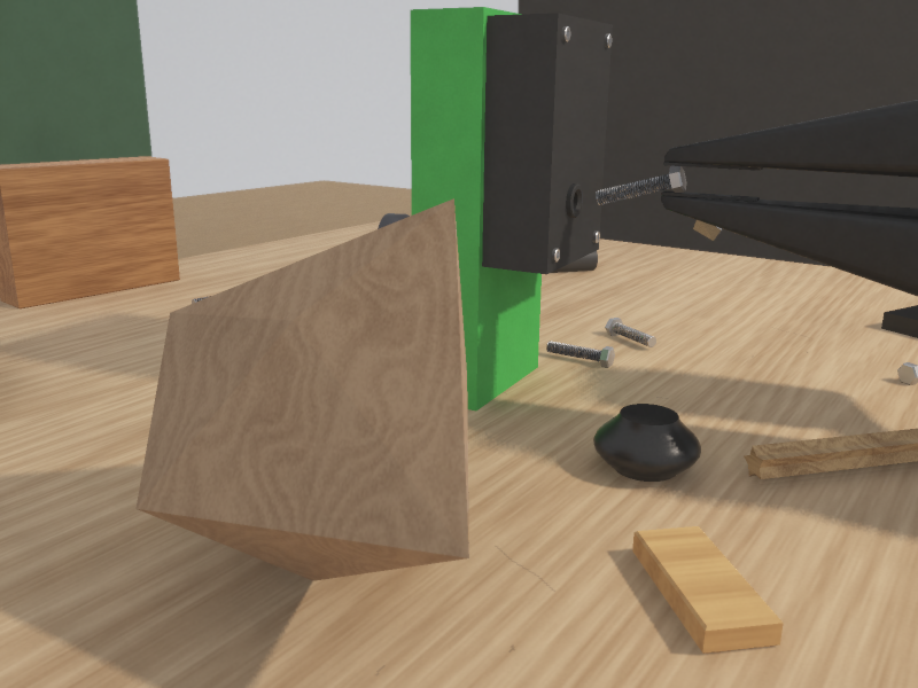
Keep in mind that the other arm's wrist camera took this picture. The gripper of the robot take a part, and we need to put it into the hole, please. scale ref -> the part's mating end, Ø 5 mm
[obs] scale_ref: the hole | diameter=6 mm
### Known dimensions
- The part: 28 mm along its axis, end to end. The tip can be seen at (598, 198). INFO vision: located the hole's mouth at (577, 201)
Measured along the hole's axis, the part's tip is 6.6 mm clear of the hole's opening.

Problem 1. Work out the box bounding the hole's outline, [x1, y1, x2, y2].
[574, 192, 580, 210]
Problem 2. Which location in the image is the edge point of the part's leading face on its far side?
(600, 198)
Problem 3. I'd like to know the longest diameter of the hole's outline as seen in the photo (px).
18 px
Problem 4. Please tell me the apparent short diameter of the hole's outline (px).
6 px
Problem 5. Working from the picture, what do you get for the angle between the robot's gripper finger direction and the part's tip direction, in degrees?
17 deg
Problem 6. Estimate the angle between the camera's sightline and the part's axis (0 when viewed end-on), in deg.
72 deg
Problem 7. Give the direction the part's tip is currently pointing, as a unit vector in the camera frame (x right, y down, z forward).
[-0.87, 0.14, 0.48]
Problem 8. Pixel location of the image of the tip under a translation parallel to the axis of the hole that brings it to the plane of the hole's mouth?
(579, 196)
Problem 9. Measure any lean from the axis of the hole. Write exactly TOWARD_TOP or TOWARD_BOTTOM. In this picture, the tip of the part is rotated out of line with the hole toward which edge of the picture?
TOWARD_BOTTOM
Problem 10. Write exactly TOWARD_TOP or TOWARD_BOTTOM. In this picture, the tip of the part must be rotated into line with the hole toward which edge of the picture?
TOWARD_TOP
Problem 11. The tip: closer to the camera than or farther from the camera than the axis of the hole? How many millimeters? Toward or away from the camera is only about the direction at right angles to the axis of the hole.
Farther, 1.2 mm
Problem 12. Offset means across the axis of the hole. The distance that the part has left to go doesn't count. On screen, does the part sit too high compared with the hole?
Yes
